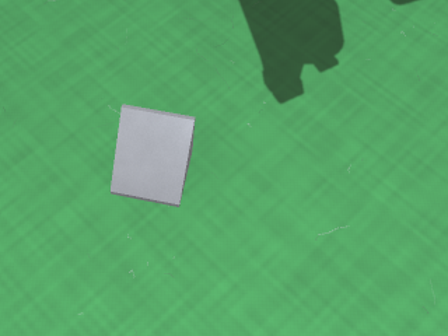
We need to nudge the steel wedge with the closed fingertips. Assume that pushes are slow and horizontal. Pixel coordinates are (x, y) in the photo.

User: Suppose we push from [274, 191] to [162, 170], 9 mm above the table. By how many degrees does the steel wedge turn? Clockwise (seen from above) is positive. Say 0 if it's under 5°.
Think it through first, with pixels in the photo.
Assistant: In the photo, it goes mostly left.
The center of mass is at [153, 153].
The push's line passes below the center of mass.
Pushing left, below the center of mass, turns it clockwise.
Answer: 25
